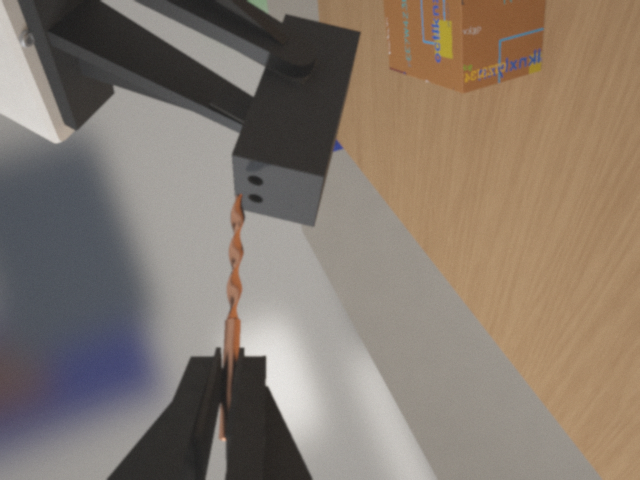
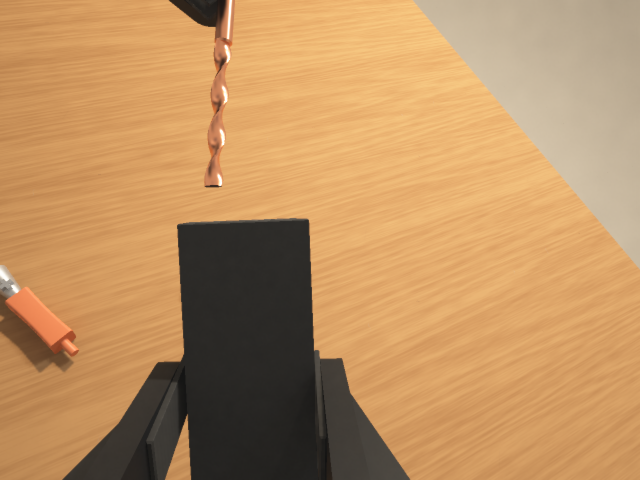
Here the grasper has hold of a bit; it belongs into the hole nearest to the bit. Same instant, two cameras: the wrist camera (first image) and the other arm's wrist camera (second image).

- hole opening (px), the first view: [255, 180]
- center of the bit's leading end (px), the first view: [238, 196]
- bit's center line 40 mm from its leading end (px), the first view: [230, 379]
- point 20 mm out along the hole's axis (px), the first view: [230, 253]
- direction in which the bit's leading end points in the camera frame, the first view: [-0.02, -0.92, 0.38]
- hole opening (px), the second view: [223, 221]
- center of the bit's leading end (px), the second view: [213, 186]
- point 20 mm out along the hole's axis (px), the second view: [218, 111]
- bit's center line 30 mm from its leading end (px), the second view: [223, 34]
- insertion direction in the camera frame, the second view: [0.04, 1.00, 0.06]
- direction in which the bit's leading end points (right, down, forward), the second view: [-0.02, 0.98, -0.20]
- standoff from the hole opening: 6.4 mm
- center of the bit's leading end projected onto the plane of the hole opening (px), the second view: [215, 222]
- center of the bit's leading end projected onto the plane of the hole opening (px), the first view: [246, 174]

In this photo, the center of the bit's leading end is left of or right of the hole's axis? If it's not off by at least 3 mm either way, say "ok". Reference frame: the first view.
ok

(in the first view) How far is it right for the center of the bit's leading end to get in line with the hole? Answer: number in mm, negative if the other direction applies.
2.4

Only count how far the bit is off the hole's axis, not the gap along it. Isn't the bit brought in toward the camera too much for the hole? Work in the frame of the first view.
Yes

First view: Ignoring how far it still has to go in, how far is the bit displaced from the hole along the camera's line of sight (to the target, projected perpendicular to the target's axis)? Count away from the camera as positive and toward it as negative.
-1.0 mm

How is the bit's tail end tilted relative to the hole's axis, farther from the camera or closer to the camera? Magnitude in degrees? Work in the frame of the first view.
farther, 3°

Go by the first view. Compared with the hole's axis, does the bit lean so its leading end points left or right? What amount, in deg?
left, 15°

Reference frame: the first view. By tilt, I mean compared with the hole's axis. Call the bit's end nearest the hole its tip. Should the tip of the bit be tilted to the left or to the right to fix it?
The tip should be tilted to the right.

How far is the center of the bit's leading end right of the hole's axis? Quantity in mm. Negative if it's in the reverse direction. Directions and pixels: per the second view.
-1.5

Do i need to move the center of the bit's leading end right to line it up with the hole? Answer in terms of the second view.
yes
